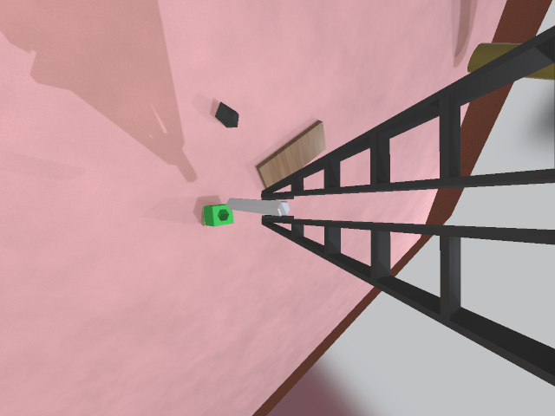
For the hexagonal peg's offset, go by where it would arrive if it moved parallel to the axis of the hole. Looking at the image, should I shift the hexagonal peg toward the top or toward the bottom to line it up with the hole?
Shift it toward the bottom of the image.
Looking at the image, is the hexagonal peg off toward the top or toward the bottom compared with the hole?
It's off toward the top of the image.
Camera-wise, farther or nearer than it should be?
Nearer
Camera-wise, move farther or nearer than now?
Farther
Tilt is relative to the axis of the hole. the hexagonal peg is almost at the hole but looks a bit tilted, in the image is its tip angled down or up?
its tip is angled up.
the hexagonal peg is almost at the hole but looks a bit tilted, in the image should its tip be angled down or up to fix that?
its tip should be angled down.
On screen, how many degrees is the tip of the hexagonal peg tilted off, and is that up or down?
4°, up
